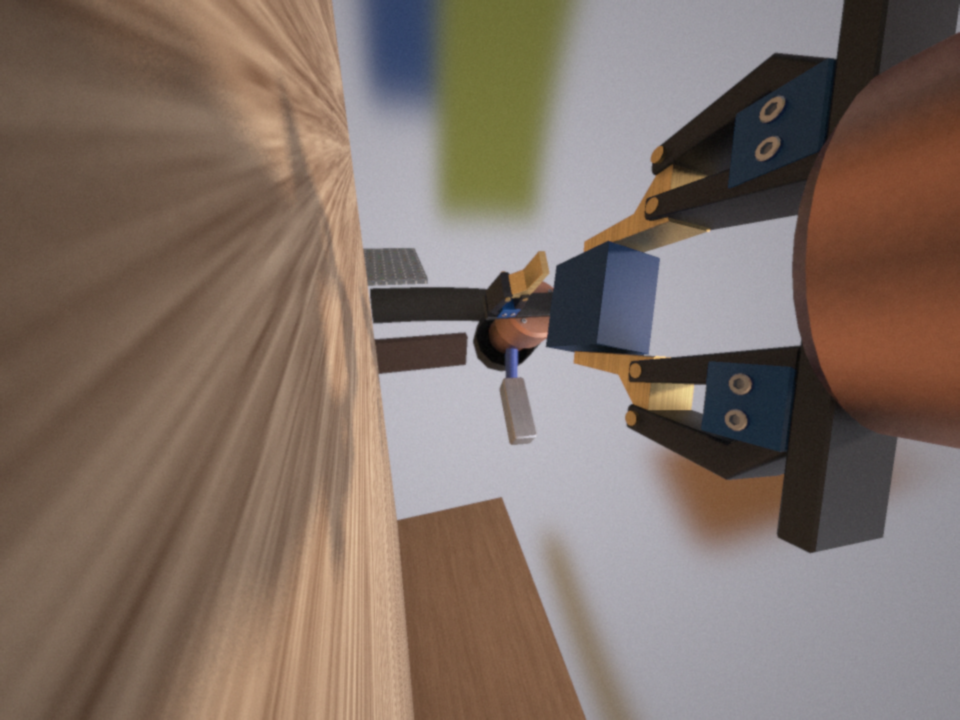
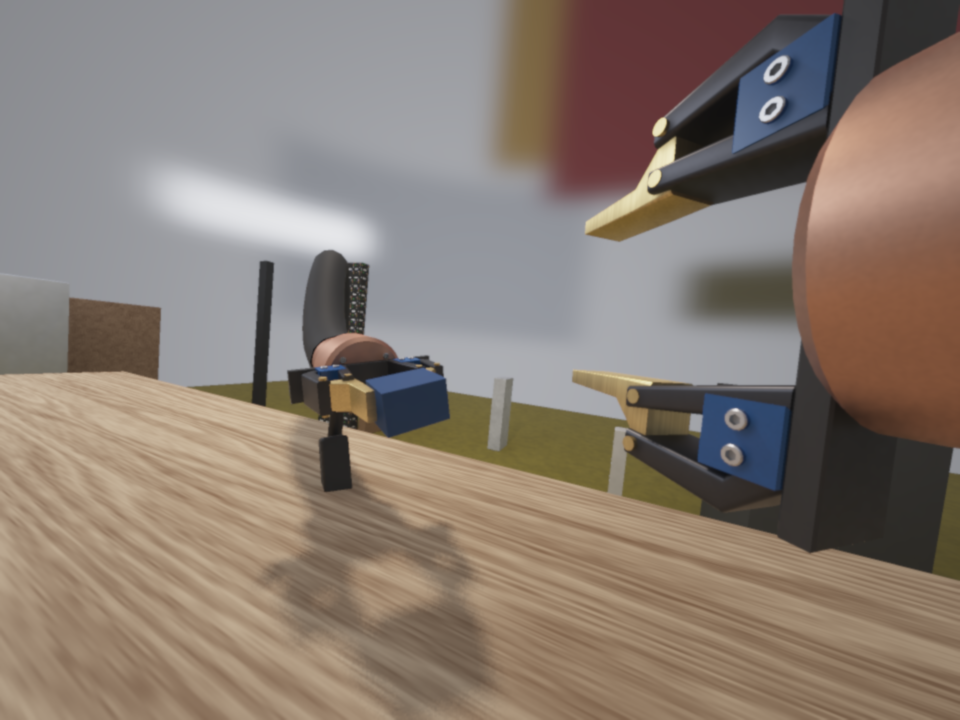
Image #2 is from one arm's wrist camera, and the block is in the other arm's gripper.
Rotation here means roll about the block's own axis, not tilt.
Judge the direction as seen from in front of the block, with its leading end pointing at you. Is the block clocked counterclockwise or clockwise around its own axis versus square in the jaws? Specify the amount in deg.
5° counterclockwise
